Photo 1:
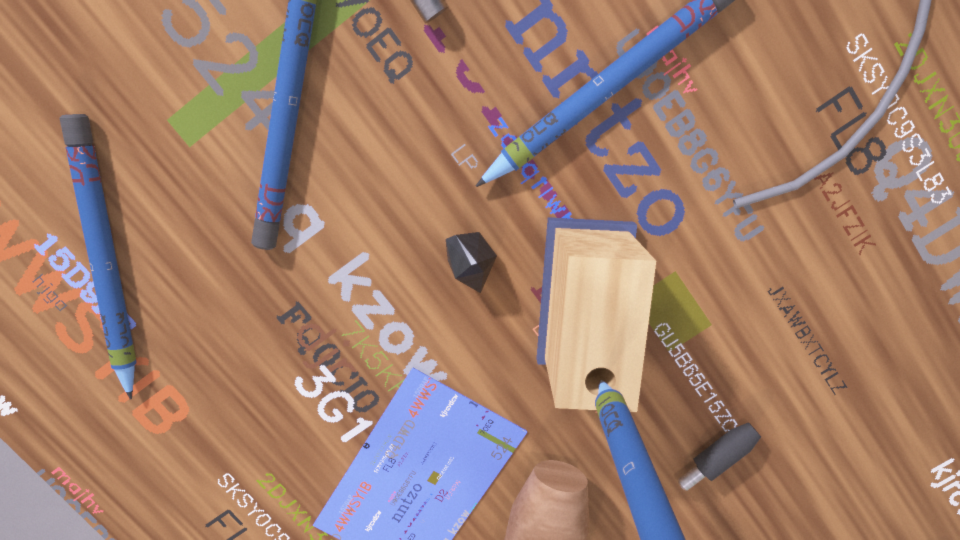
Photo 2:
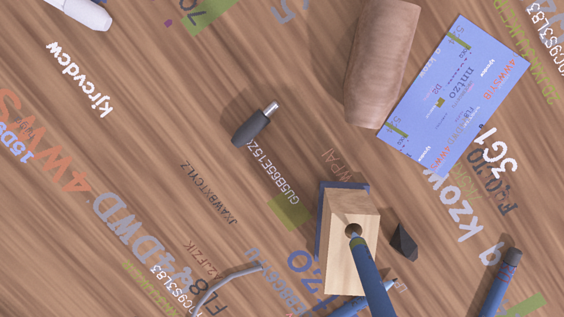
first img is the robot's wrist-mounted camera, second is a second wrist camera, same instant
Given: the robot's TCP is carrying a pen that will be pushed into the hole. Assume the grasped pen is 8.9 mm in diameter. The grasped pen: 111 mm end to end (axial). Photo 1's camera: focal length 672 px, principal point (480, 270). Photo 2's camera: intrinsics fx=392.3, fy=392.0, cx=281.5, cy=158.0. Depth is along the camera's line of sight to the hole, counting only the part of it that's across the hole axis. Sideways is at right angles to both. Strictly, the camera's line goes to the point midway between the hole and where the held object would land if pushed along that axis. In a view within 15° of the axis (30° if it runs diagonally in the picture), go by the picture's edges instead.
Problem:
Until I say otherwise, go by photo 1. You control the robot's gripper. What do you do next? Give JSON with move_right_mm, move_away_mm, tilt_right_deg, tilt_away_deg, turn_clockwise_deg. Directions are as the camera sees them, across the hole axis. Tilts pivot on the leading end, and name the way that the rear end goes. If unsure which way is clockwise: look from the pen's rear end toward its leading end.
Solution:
{"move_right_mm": -0.4, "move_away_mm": 0.0, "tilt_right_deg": 0, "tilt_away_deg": 0, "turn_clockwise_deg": 0}
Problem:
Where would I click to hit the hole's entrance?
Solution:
(600, 381)
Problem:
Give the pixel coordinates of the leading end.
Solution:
(601, 381)
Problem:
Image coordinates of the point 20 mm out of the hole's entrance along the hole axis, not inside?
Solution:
(611, 410)
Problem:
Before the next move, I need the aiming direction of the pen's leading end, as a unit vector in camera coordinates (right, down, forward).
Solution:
[0.01, -0.27, 0.96]
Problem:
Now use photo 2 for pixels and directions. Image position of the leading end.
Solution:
(352, 231)
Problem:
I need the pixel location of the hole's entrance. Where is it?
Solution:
(353, 231)
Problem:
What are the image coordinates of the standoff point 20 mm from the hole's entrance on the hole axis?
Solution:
(360, 248)
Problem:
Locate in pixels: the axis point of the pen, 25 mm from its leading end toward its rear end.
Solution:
(361, 254)
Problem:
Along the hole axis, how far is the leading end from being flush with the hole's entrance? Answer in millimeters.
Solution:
0.2 mm
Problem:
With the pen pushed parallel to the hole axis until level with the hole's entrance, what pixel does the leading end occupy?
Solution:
(352, 231)
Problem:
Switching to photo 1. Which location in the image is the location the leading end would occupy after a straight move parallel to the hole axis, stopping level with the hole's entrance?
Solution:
(601, 381)
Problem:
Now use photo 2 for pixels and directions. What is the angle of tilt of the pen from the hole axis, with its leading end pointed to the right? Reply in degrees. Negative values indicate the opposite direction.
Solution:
0
